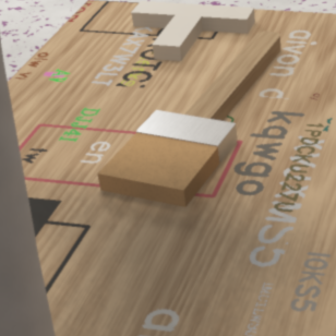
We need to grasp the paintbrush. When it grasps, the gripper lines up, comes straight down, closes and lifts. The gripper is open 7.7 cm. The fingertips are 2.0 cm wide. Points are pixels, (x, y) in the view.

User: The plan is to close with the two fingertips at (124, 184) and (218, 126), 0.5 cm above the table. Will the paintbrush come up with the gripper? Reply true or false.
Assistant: false
